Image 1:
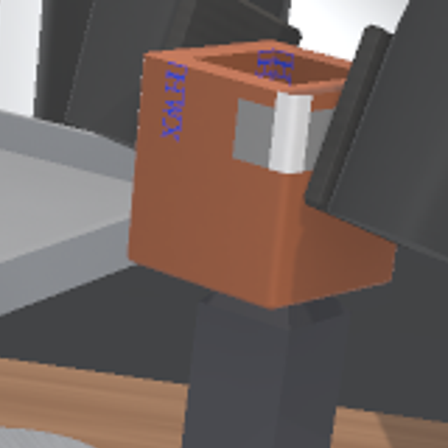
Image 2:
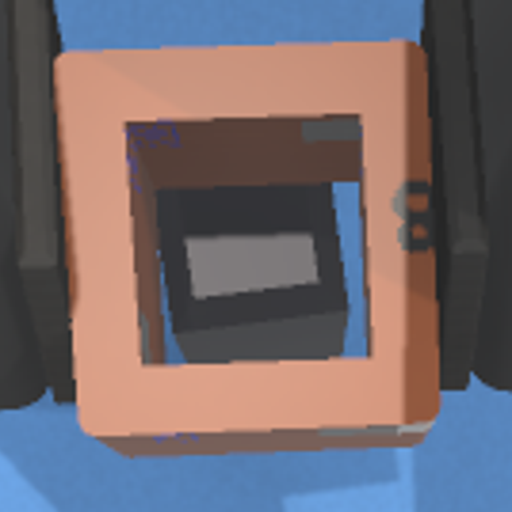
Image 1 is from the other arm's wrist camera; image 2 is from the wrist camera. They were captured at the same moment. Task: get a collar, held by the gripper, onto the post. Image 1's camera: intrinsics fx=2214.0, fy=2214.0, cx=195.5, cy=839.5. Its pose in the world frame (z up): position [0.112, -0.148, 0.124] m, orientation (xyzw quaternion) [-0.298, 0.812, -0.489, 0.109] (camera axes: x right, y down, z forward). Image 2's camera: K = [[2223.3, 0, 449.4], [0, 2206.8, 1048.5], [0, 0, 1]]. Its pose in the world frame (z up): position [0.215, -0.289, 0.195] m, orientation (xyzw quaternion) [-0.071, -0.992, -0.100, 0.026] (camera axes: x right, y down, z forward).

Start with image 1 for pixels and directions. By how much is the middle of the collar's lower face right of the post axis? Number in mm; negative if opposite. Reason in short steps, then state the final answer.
Lower end at [259, 271], post at [277, 289]
Gap along the axis ≈ 2.3 mm
Pushed straight on, it lands at [256, 297]
Its miss has a component of 20.3 px left
Scale that way ≈ 11.56 px/mm
Offset = 20.3 / 11.56 = 1.8 mm
Answer: -1.8

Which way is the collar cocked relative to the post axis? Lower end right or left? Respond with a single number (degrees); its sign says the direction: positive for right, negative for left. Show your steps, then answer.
Lower end at [259, 271]
10 mm back along its center line: [273, 152]
If it were straight, that would be at [275, 152]
The difference has a component of 2.1 px left
At about 12.04 px/mm, that's 2.1 / 12.04 = 0.2 mm
Its top leans asin(0.2 / 10) = 1° that way, so its lower end points right
Answer: 1

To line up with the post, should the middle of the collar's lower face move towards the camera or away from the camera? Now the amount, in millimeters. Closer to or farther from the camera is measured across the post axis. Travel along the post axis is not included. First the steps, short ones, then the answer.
Lower end at [259, 271], post at [277, 289]
Gap along the axis ≈ 2.3 mm
Pushed straight on, it lands at [256, 297]
Its miss has a component of 10.8 px towards the camera
Scale that way ≈ 3.26 px/mm
Offset = 10.8 / 3.26 = 3.3 mm
Answer: Away, 3.3 mm

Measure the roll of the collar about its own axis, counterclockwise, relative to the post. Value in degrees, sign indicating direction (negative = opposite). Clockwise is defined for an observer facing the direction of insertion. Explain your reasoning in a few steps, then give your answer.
Across its lower end, its midline runs from [187, 247] to [335, 296]
Matched to the post, that would run from [182, 248] to [340, 295]
So it's rolled about 5° clockwise
Answer: -5
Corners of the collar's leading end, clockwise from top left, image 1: [122, 259], [249, 235], [394, 282], [271, 311]
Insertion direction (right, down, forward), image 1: [-0.12, 0.86, 0.50]
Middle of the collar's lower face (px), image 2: [262, 290]
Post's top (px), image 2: [246, 225]
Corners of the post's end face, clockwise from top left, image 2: [174, 167], [300, 151], [318, 281], [194, 298]
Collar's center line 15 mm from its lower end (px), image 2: [251, 247]
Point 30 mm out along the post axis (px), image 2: [228, 98]
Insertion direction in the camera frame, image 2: [-0.07, -0.20, 0.98]
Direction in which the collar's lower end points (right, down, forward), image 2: [-0.05, -0.20, 0.98]
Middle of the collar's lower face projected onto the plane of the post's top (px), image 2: [263, 296]
